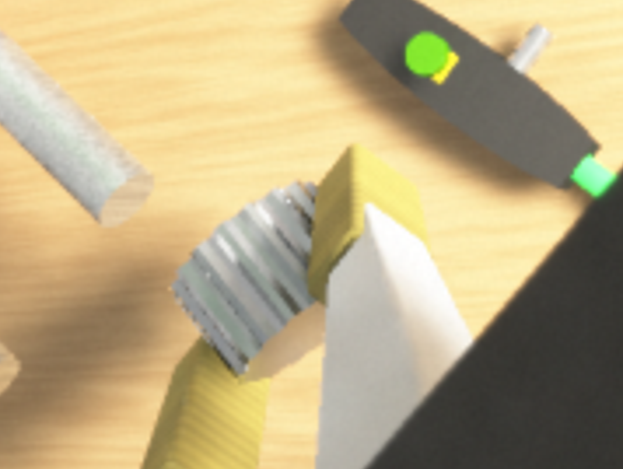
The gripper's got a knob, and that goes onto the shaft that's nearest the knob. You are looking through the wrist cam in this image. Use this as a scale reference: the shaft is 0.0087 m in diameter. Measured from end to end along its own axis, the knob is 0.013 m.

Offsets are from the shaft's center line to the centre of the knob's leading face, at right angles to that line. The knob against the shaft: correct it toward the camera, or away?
away
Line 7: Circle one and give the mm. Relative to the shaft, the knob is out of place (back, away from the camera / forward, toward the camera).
Forward, toward the camera, 2.6 mm
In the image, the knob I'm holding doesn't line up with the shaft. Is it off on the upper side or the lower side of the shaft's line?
upper
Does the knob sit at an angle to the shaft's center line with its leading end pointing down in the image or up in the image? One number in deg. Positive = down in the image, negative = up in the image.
-8
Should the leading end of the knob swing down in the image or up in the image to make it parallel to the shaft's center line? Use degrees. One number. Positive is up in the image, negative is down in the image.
-8
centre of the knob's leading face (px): (245, 240)
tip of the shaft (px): (127, 200)
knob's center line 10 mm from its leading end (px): (297, 307)
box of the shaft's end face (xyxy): [99, 172, 154, 227]
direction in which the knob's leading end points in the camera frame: [-0.61, -0.75, 0.24]
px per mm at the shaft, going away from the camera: 3.5
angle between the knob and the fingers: 63°
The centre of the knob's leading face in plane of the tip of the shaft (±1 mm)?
no
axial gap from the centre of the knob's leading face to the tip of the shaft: 15.2 mm
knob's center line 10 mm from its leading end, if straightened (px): (305, 298)
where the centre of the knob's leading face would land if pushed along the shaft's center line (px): (156, 157)
